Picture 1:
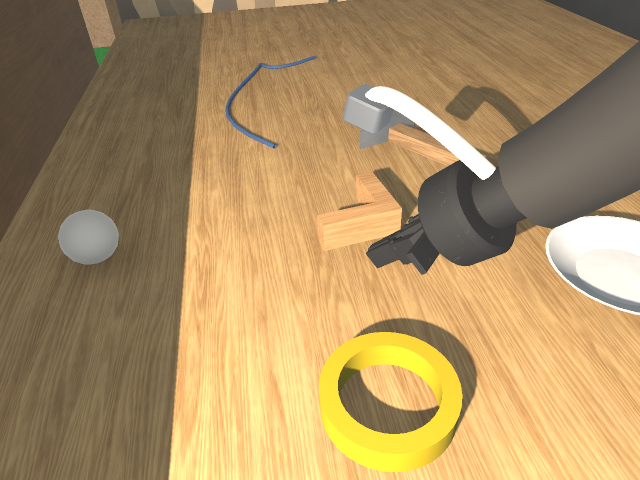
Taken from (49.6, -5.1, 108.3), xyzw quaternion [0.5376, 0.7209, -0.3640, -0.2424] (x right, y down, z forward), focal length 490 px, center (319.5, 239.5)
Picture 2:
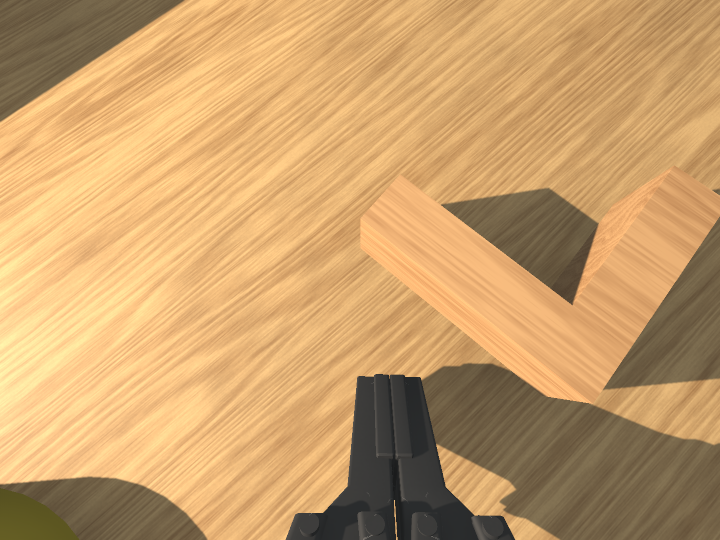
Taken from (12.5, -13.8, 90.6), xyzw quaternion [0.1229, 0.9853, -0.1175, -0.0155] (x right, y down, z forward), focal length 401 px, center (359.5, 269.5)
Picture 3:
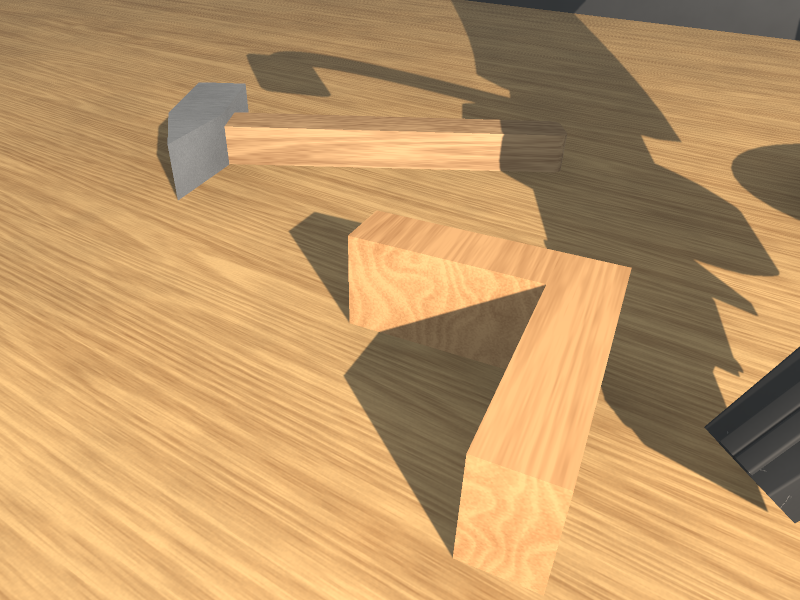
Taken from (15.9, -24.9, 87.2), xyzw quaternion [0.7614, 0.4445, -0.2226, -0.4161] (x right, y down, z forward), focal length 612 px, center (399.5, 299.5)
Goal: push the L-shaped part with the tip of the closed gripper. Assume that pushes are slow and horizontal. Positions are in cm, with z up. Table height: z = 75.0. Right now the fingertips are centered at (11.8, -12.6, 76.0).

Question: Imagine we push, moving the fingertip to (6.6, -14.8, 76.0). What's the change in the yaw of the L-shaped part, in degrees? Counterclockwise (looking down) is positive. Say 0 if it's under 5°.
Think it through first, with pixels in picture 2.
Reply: The push goes from (387, 396) to (508, 299).
In picture 2, it goes mostly right.
The center of mass is at (535, 280). Projected to the push's height, it's at (527, 283).
The push's line passes through the center of mass.
Pushing right, through the center of mass, slides it with almost no turn.
Answer: 0
